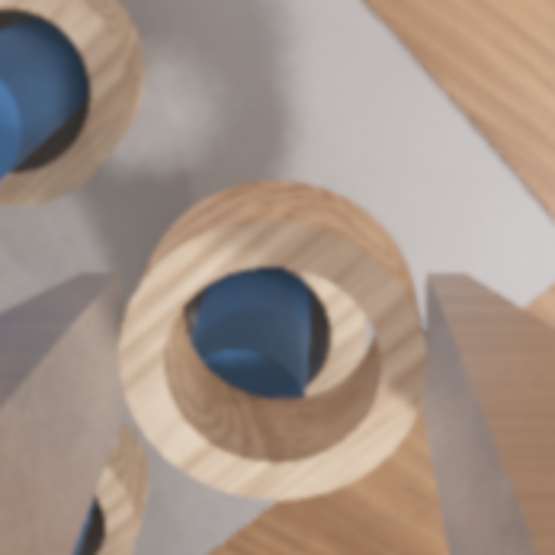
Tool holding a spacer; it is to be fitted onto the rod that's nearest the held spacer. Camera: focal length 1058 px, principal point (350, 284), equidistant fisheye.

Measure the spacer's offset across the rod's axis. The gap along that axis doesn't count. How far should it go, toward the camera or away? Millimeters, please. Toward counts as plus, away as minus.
-14 mm
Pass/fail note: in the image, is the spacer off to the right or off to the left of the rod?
Off to the right
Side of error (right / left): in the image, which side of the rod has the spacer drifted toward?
Right
